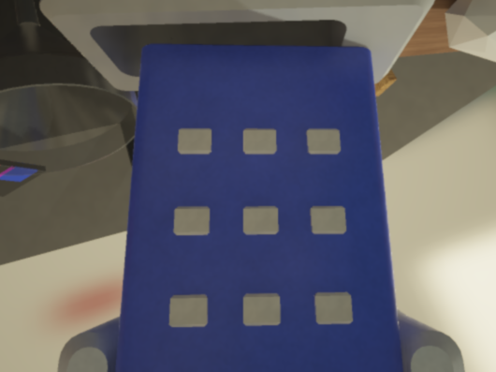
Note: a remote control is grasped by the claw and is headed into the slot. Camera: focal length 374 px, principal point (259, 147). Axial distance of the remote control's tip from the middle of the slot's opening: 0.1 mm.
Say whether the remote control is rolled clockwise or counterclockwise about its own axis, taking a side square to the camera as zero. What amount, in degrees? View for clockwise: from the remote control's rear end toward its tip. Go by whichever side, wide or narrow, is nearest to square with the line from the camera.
clockwise, 3°
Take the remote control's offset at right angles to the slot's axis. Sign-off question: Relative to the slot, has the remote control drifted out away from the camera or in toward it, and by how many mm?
Out away from the camera, 5 mm
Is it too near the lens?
No
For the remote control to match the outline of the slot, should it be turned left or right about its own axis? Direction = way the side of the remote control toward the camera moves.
left
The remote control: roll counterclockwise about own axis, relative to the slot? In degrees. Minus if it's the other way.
-4
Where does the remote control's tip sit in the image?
(256, 66)
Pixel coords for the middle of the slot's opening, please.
(222, 52)
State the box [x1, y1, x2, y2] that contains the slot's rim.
[82, 19, 350, 77]
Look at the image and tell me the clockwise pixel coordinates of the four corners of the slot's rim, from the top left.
(82, 26), (350, 19), (332, 72), (125, 77)
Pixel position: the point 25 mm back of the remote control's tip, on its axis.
(257, 200)
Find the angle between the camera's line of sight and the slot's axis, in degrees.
60°
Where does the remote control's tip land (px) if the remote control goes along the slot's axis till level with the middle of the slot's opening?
(256, 66)
